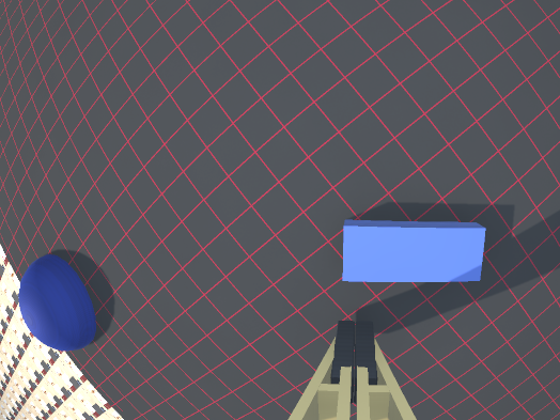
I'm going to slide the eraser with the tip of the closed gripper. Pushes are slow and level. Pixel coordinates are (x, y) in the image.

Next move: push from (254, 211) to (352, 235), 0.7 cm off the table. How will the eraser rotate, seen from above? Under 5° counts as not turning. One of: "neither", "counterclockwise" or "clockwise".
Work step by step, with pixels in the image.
In the image, it goes mostly right.
The center of mass is at (413, 251).
The push's line passes through the center of mass.
Pushing right, through the center of mass, slides it with almost no turn.
Answer: neither
